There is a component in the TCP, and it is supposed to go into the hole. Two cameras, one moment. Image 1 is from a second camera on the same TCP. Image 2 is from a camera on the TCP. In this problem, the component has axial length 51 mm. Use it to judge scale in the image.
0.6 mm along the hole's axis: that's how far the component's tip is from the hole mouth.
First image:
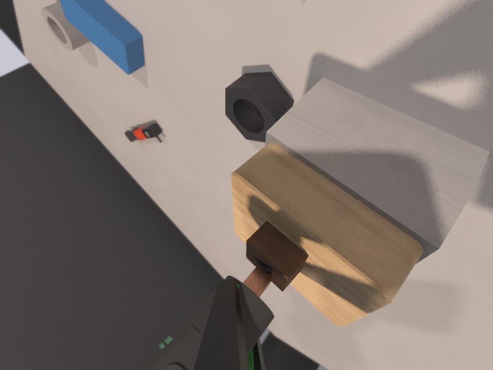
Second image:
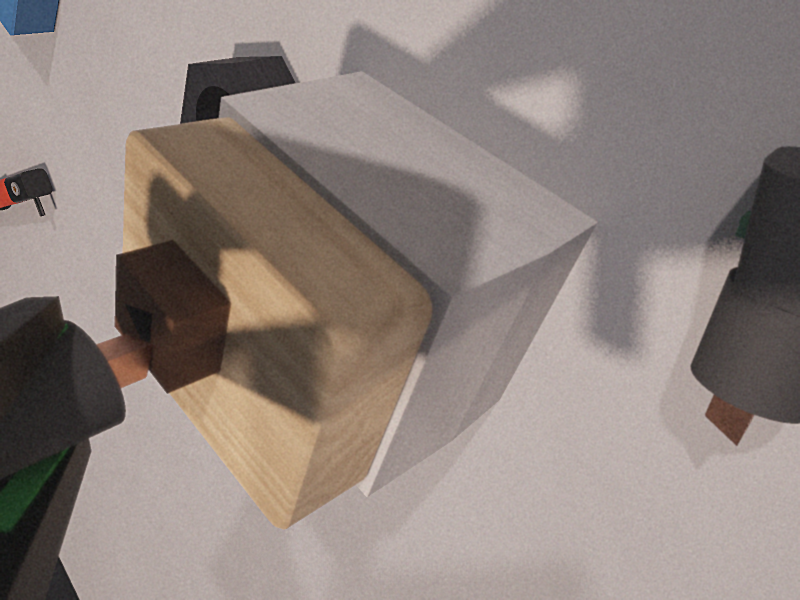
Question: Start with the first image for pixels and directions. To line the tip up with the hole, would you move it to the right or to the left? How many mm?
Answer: 2.4 mm left
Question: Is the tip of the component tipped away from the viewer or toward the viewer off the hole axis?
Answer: away
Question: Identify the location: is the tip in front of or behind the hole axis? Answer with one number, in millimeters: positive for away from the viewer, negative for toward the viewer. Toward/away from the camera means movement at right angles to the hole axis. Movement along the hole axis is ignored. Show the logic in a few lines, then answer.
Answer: The first image: tip at (266, 275), hole at (265, 267)
The second image: tip at (142, 351), hole at (141, 325)
Let g be the gap along the axis, d the offset away from the first image's camera, and s the offset to the right in the first image
s ≈ 2.4 mm
In the first image it looks 1.8 mm out along the axis: 0.96 g + 0.27 d = 1.8
In the second image it looks 4.5 mm across the axis (down is positive): 0.54 d + 0.84 s = 4.5
Solving: g = 0.6 mm, d = 4.6 mm
Answer: 4.6
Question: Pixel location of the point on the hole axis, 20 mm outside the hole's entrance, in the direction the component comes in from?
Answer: (225, 310)
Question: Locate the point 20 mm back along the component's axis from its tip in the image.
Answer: (231, 320)
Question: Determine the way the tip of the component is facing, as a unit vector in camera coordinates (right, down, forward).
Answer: [0.64, -0.60, 0.48]
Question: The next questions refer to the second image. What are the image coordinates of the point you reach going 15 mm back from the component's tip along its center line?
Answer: (58, 383)
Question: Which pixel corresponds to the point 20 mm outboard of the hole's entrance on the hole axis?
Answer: (20, 366)
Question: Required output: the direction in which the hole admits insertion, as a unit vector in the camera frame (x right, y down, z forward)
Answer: [0.70, -0.29, 0.66]
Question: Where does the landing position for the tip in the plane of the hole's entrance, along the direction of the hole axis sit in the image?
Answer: (145, 350)
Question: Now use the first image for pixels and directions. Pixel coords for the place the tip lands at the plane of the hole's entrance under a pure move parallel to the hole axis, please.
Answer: (267, 274)
